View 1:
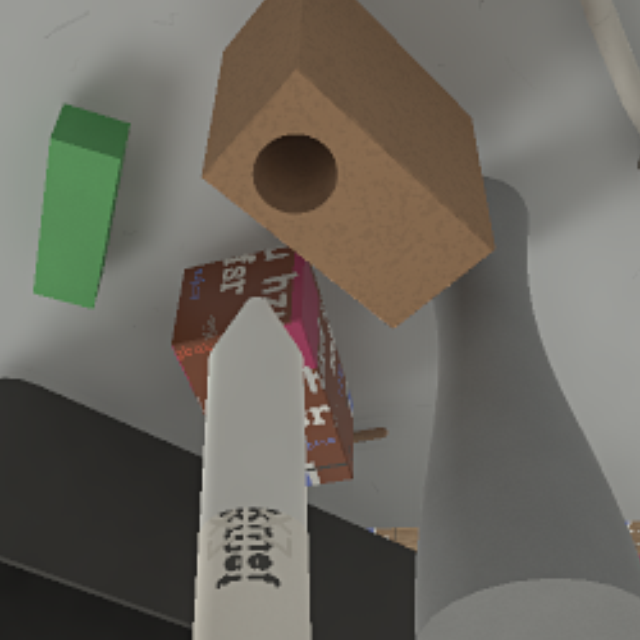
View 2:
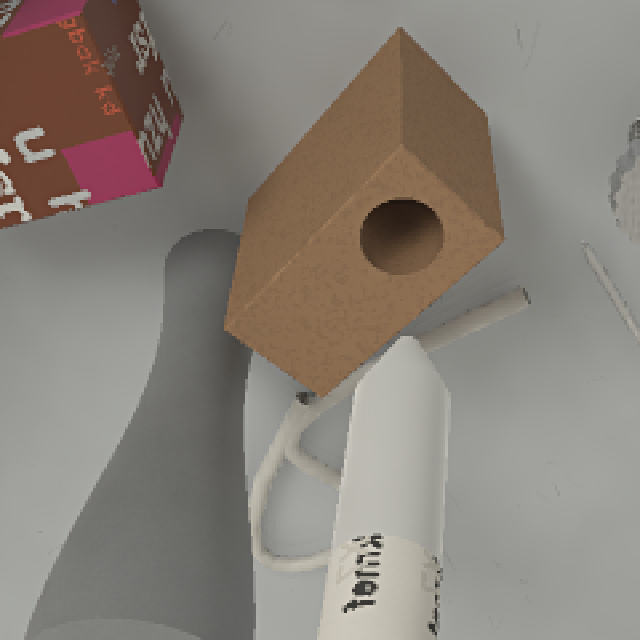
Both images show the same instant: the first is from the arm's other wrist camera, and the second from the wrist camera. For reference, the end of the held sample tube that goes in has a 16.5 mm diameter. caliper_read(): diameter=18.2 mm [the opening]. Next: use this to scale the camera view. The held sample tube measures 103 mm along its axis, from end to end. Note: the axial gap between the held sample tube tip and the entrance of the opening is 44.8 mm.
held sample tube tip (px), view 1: (256, 305)
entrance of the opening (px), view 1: (295, 175)
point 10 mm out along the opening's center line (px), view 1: (293, 201)
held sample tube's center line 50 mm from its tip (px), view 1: (253, 533)
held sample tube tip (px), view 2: (407, 344)
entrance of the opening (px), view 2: (401, 237)
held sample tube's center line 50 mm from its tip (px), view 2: (385, 565)
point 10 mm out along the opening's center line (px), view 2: (402, 263)
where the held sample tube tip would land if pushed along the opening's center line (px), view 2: (405, 213)
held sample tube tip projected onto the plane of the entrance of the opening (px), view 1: (268, 173)

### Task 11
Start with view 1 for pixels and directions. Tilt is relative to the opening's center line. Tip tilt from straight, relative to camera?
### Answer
4° toward the camera.

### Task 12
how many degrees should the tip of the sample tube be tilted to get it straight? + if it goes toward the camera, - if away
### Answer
-4°

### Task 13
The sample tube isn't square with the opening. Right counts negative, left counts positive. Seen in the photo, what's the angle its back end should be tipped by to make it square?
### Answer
3°

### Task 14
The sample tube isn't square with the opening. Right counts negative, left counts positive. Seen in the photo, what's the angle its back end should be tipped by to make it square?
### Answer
3°

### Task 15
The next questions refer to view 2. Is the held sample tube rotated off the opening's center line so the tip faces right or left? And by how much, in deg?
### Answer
right, 4°

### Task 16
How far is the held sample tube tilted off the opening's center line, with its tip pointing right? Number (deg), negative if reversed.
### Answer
4

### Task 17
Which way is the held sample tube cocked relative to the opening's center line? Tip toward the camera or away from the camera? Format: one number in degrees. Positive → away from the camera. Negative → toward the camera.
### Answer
-2

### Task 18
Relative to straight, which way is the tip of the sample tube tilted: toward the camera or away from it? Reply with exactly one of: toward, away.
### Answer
toward
